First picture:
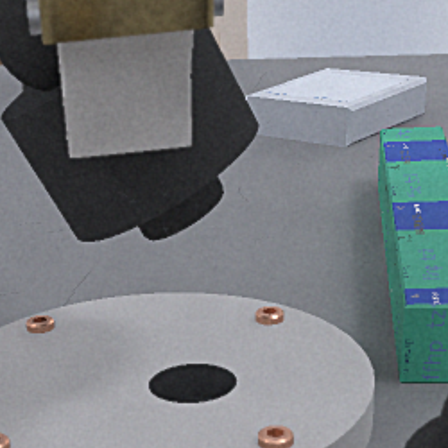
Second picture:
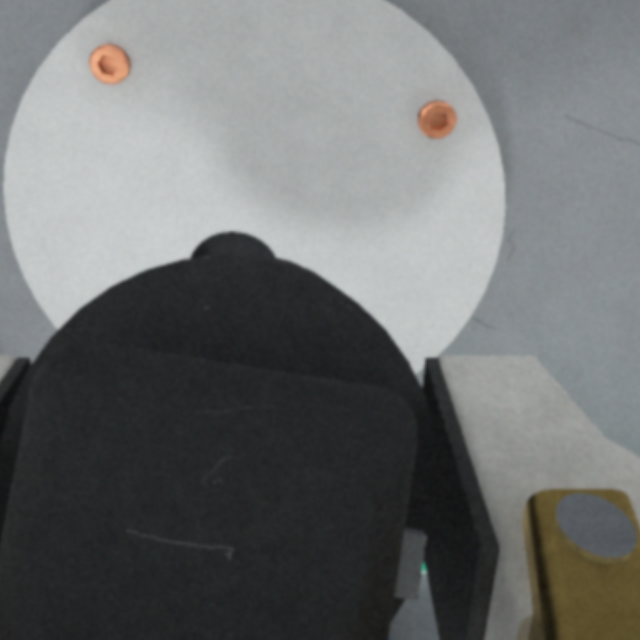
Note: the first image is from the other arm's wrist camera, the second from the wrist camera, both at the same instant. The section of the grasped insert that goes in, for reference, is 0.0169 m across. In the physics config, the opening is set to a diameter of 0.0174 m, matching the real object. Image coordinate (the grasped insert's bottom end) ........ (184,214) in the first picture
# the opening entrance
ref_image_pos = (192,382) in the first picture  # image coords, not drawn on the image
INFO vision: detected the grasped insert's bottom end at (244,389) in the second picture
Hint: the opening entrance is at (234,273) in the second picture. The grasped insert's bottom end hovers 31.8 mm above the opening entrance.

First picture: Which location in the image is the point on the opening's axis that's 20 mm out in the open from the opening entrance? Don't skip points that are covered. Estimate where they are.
(187,285)
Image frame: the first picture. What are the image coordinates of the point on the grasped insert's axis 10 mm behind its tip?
(157,166)
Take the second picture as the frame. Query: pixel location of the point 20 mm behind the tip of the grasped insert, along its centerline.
(232,434)
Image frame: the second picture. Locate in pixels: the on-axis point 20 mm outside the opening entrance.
(219,335)
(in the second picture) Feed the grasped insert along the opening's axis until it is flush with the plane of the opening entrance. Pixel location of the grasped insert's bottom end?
(260,276)
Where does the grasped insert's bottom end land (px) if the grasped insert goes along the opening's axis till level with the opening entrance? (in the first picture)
(192,371)
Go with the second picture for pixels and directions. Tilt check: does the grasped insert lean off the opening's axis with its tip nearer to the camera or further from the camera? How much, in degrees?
26 degrees further
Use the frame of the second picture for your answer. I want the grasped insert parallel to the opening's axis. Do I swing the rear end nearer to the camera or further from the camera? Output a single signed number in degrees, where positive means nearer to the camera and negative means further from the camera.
-26
